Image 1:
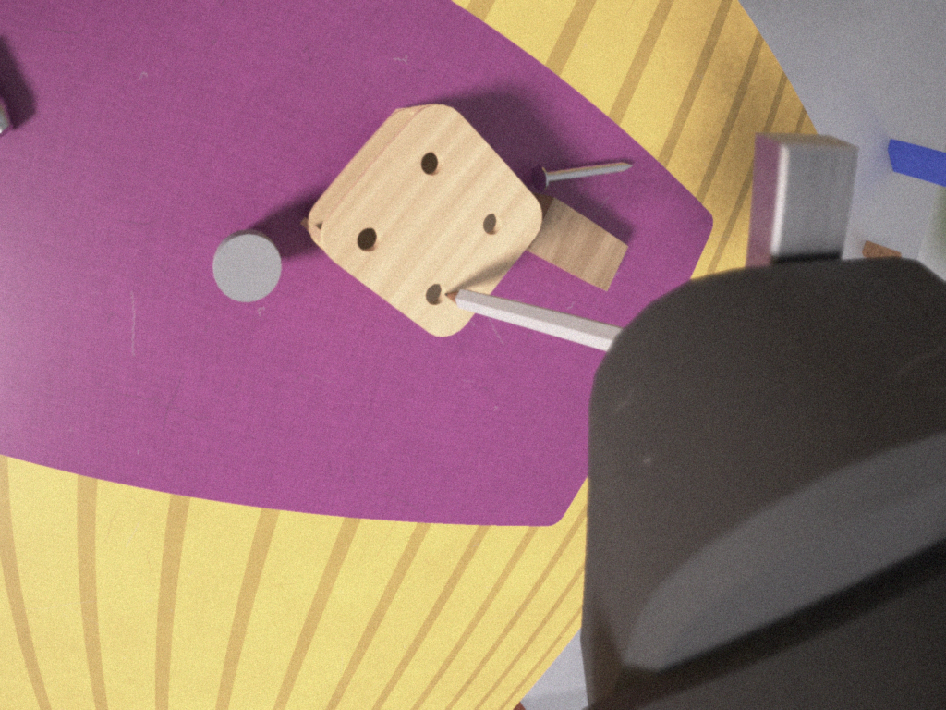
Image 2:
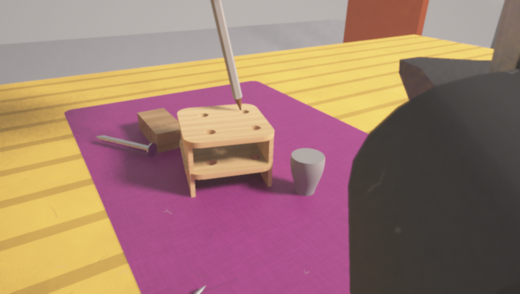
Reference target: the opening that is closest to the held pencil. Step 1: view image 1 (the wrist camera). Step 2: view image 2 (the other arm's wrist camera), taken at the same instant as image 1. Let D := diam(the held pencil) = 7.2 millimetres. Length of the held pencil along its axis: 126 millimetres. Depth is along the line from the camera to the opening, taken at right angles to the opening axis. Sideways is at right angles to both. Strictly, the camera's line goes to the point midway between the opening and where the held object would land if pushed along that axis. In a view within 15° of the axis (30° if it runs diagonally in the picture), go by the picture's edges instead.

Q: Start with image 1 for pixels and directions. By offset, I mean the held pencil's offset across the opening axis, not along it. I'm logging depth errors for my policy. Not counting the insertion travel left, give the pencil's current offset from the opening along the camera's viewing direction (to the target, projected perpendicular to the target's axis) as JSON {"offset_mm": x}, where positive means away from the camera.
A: {"offset_mm": 3}

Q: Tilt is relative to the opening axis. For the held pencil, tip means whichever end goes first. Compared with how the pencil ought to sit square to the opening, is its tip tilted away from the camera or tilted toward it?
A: Toward it

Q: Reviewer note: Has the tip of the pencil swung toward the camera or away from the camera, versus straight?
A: The tip has swung 2.6° toward the camera.

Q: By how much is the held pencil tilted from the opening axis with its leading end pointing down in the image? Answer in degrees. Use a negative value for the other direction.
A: 11.6

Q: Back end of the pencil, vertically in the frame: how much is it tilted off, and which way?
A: 11.6°, up
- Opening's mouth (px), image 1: (435, 294)
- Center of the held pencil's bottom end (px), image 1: (445, 294)
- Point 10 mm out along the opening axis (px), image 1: (448, 303)
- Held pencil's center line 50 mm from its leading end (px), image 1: (548, 321)
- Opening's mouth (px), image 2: (244, 111)
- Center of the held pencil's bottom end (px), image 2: (240, 110)
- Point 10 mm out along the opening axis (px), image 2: (244, 99)
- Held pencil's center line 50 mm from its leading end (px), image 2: (226, 47)
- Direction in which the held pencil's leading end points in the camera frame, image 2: [0.18, 0.87, 0.47]
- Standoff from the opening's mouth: 0 mm
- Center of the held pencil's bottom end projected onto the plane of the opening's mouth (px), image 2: (240, 110)
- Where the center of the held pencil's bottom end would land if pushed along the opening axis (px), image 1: (445, 294)

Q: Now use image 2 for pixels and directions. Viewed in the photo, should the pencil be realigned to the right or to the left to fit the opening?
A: Right

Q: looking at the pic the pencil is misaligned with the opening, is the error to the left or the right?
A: to the left
